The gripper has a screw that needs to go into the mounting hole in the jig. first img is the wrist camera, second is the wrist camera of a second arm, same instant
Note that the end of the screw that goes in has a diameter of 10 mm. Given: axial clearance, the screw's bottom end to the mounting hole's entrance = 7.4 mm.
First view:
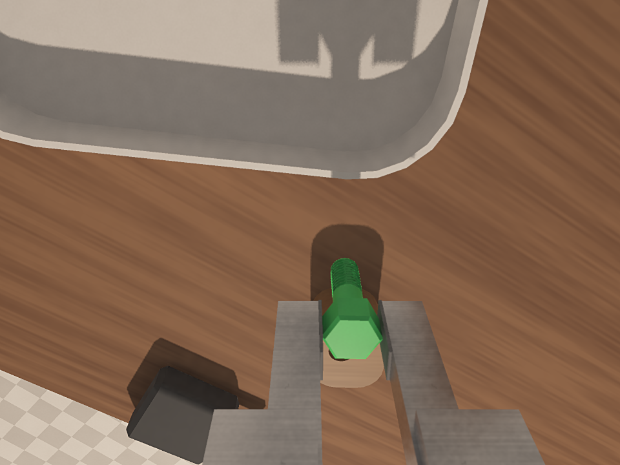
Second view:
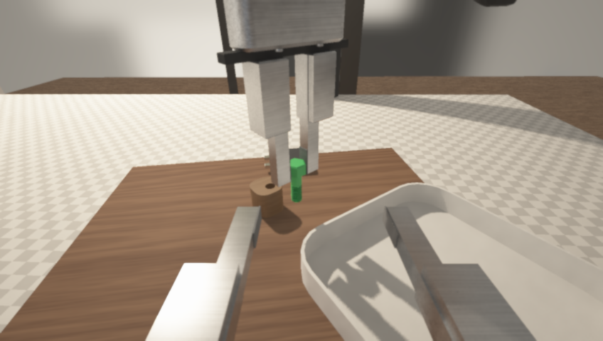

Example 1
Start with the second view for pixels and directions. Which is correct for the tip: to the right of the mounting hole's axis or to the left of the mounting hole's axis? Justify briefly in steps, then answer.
Tip at (296, 199), mounting hole at (270, 186)
Gap along the axis ≈ 7.4 mm
Pushed straight in, it lands at (296, 205)
Its miss has a component of 25.4 px to the right
Scale that way ≈ 1.02 px/mm
Offset = 25.4 / 1.02 = 24.9 mm
Answer: Right

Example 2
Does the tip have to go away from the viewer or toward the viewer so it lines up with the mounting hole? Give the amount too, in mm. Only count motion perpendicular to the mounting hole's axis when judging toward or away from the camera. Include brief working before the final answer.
The second view: tip at (296, 199), mounting hole at (270, 186)
The first view: tip at (344, 269), mounting hole at (341, 351)
Let g be the gap along the axis, d the offset away from the second view's camera, and s the offset to the right in the second view
s ≈ 24.8 mm
In the second view it looks -14.5 mm out along the axis: 0.82 g + 0.56 d - 0.03 s = -14.5
In the first view it looks 3.4 mm across the axis (right is positive): -0.64 d - 0.77 s = 3.4
Solving: g = 7.2 mm, d = -35.2 mm
Answer: Away, 35.2 mm
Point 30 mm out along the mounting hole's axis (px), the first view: (346, 407)
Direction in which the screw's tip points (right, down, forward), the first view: [0.00, -0.45, 0.89]
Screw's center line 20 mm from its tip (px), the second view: (296, 181)
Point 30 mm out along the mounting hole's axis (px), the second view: (267, 160)
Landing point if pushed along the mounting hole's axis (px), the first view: (343, 258)
